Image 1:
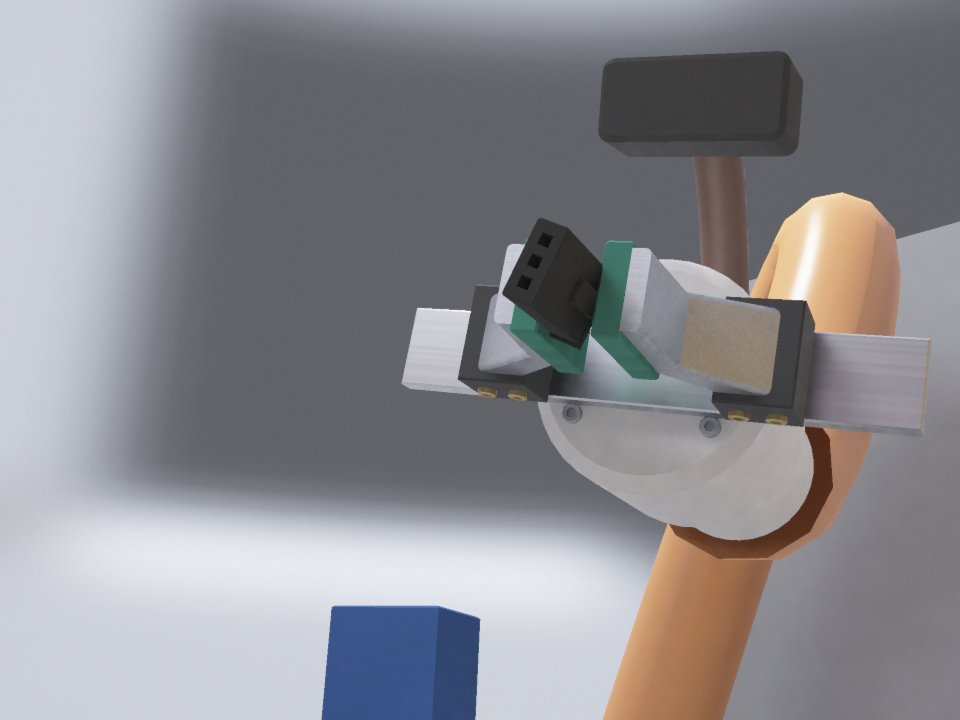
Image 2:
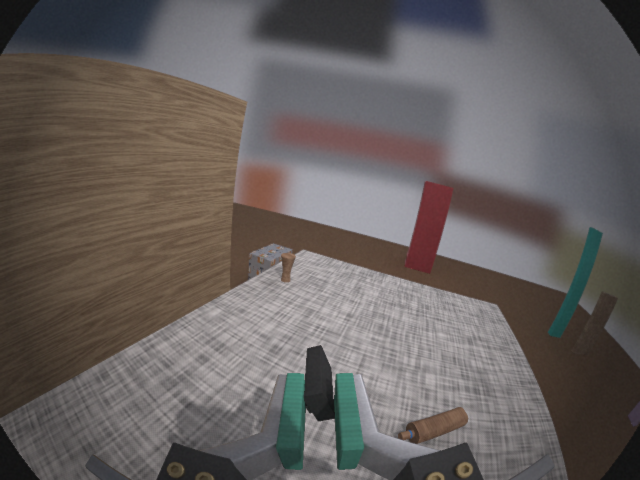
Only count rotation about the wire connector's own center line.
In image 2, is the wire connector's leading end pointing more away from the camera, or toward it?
Away
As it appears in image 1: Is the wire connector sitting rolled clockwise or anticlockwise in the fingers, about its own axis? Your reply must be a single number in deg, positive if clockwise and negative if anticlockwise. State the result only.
+18
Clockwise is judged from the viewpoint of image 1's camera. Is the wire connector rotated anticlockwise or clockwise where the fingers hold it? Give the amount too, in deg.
18° clockwise
